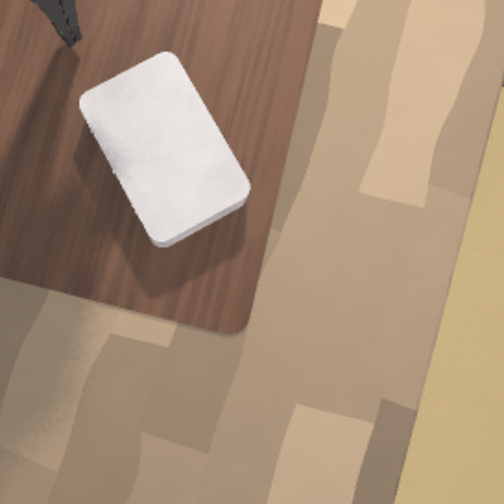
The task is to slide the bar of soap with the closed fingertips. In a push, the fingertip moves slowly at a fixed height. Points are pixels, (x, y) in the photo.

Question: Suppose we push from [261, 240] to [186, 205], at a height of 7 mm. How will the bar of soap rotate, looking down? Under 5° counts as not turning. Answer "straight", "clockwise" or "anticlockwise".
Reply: clockwise
